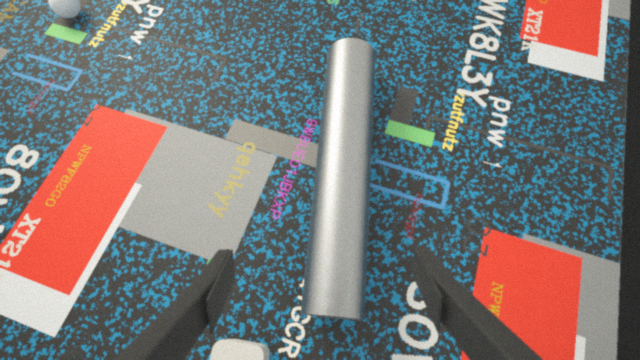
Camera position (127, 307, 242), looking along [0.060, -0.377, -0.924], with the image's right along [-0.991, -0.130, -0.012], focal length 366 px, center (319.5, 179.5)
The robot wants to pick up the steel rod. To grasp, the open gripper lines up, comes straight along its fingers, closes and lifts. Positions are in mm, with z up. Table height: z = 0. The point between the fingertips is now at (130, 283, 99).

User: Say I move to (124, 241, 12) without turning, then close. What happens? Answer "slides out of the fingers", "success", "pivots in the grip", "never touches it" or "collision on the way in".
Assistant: pivots in the grip
